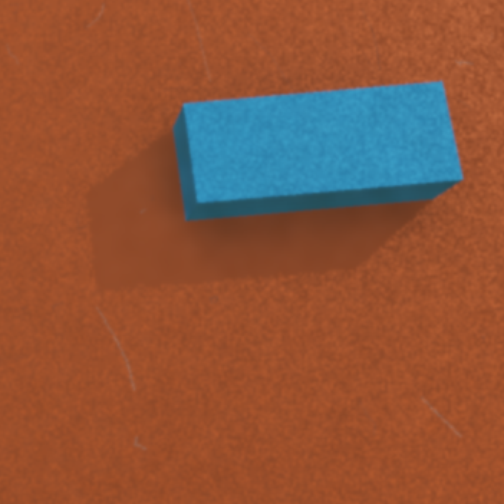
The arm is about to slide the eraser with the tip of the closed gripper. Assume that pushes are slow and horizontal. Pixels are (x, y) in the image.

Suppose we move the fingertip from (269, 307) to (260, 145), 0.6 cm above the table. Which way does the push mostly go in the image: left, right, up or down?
up

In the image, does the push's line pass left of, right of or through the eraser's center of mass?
Left of it

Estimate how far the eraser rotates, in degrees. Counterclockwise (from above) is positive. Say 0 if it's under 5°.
-27
